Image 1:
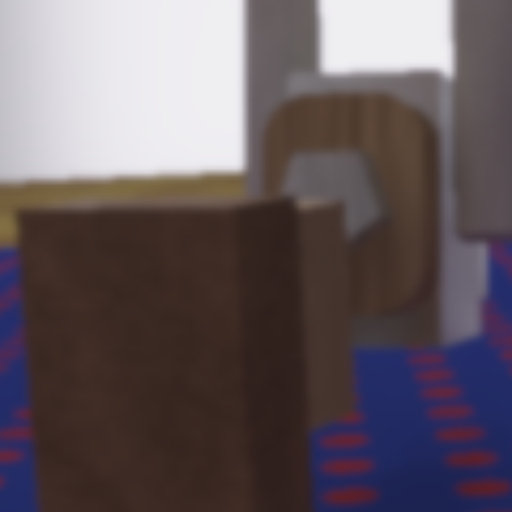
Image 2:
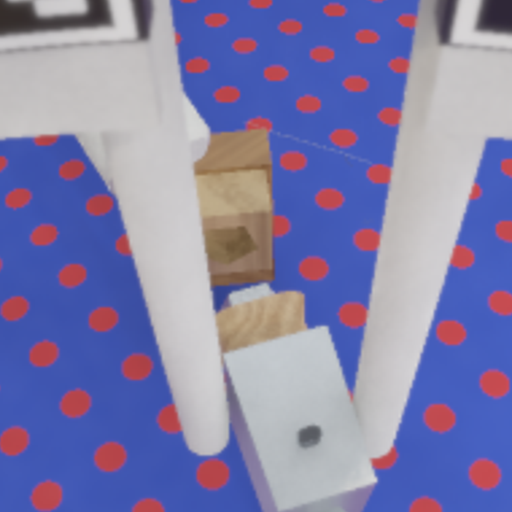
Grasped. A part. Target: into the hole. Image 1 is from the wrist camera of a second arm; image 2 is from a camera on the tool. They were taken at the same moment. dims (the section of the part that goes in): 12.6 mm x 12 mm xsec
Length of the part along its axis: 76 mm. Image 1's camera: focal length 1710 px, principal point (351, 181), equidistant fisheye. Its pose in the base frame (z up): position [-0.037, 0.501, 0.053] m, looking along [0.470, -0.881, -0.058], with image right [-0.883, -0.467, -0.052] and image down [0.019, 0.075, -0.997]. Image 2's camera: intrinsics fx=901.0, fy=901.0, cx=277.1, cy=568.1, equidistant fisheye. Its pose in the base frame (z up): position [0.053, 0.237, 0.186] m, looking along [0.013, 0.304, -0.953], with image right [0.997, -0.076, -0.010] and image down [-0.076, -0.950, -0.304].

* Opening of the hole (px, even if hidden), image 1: (260, 305)
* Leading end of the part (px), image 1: (325, 199)
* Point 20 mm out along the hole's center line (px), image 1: (351, 279)
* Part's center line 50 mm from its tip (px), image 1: (424, 223)
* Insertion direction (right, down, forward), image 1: [-0.45, 0.07, -0.89]
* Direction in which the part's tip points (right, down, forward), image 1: [-0.25, -0.08, -0.96]
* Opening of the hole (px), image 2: (225, 245)
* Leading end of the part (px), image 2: (247, 300)
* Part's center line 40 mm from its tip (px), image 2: (312, 489)
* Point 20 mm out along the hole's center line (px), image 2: (233, 321)
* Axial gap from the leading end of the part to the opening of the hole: 21.2 mm
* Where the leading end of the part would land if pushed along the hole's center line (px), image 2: (239, 218)
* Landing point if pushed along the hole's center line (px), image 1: (226, 217)
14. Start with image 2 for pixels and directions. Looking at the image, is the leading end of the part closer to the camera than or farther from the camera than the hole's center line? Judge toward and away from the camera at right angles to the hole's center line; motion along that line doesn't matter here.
Closer
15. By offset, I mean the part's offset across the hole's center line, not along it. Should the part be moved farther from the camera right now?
Yes
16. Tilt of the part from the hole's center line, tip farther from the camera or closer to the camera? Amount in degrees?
Closer, 9°
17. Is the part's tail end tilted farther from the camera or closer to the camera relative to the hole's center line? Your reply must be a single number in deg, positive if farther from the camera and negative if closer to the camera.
9
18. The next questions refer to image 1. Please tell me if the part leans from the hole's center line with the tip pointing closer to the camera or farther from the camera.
Closer
